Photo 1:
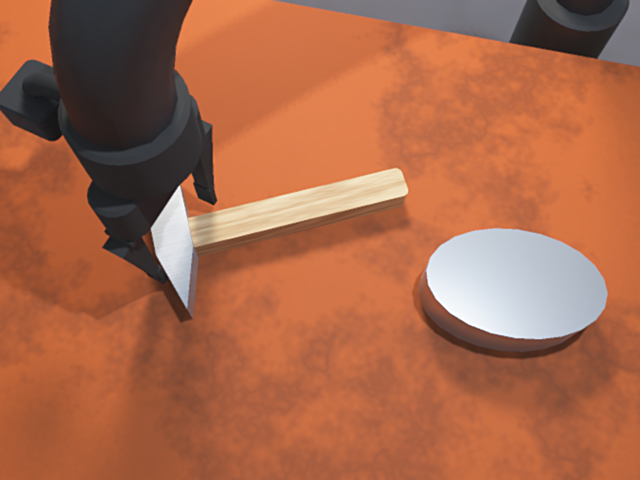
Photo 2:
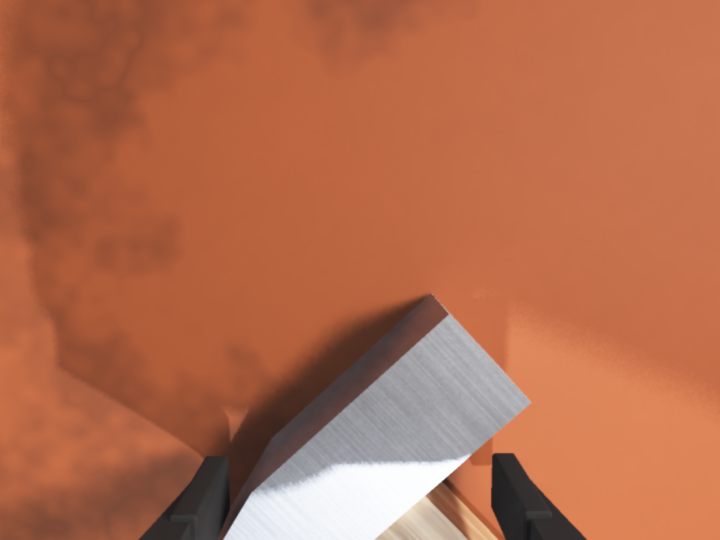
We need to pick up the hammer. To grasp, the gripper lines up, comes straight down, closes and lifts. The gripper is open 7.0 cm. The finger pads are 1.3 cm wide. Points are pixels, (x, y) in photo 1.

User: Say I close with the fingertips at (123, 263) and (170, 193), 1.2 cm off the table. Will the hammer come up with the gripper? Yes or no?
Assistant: No
